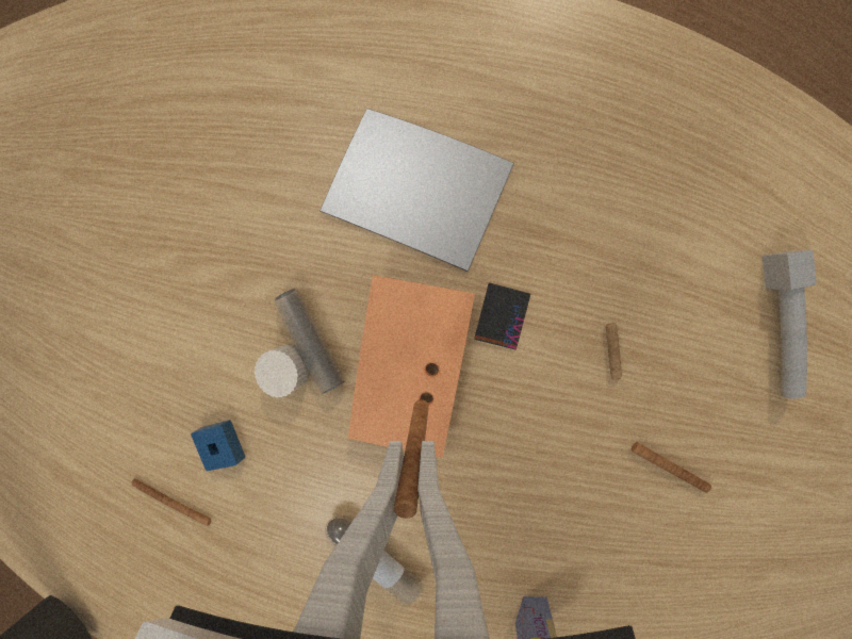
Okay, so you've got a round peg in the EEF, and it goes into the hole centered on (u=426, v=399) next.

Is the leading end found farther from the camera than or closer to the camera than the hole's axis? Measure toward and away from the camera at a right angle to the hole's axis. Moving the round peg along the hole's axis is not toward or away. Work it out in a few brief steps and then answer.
Leading end at (421, 406), hole at (426, 399)
Gap along the axis ≈ 31.1 mm
Pushed straight in, it lands at (426, 388)
Its miss has a component of 10.3 px closer to the camera
Scale that way ≈ 1.84 px/mm
Offset = 10.3 / 1.84 = 5.6 mm
Answer: Closer
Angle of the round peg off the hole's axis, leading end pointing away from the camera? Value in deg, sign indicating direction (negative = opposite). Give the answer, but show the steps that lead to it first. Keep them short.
If it were straight, the round peg would be seen about 17° from end-on
It's seen about 25° from end-on
Its tail end leans 25 - 17 = 8° farther from the camera, so its leading end points closer to the camera
Answer: -8
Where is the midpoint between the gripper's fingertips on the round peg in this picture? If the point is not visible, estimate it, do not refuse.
(413, 454)
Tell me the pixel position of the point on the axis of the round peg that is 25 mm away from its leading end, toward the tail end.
(417, 432)
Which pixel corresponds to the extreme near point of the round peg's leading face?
(422, 400)
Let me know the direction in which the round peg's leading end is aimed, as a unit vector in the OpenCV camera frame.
[0.04, -0.23, 0.97]
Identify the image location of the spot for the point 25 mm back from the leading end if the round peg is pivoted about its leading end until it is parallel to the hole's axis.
(415, 424)
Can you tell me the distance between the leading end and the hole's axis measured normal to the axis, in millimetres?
5.8
